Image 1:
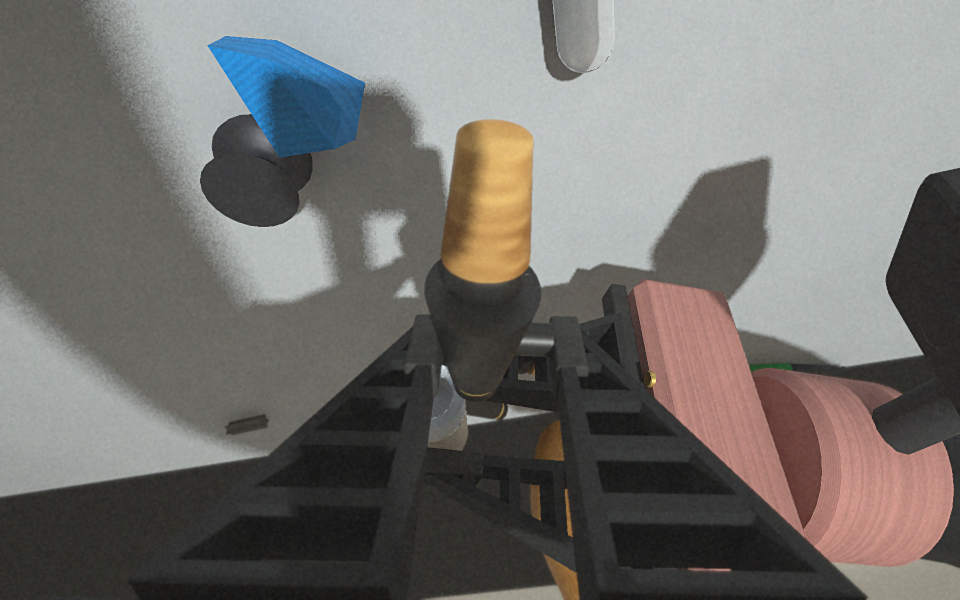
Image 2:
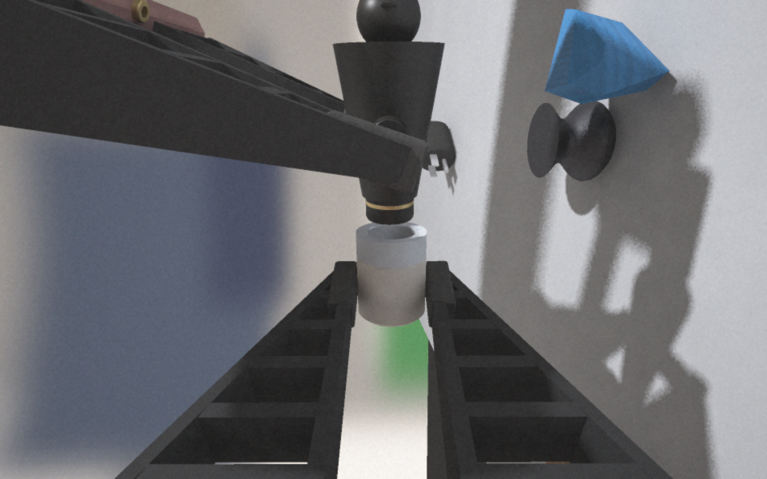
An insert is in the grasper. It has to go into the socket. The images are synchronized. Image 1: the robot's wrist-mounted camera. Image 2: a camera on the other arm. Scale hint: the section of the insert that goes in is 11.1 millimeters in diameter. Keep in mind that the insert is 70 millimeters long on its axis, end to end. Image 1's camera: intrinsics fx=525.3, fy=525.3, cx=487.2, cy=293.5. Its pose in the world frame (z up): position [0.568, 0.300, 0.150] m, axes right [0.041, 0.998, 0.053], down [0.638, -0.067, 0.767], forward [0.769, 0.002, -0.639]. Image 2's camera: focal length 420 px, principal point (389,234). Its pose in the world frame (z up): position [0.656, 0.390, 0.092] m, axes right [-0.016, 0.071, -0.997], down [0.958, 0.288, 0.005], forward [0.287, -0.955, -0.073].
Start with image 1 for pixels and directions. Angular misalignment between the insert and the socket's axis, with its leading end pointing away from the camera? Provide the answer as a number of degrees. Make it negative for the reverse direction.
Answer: 0.7
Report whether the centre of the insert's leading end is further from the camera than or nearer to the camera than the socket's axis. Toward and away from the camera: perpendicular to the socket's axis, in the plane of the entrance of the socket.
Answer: Nearer
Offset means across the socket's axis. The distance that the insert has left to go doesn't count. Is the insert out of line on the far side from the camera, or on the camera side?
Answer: On the camera side, 2 mm.
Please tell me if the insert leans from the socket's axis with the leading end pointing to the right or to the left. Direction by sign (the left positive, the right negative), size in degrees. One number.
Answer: 3.5
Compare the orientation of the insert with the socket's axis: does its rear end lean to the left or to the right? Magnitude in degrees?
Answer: Right, 3.5 degrees
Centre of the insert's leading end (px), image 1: (475,382)
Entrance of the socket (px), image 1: (427,395)
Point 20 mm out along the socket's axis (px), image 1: (419,353)
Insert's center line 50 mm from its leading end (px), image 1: (486,239)
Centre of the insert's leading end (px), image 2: (389,216)
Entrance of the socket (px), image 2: (391,231)
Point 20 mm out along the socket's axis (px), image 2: (390,155)
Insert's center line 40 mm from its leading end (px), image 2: (388,25)
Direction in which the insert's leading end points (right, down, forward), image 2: [0.01, 0.93, 0.38]
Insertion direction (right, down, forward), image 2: [0.01, 0.95, 0.32]
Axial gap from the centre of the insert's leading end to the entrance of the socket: 8 mm
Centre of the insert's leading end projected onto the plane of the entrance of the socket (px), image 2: (390,247)
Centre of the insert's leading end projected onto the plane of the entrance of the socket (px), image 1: (476,397)
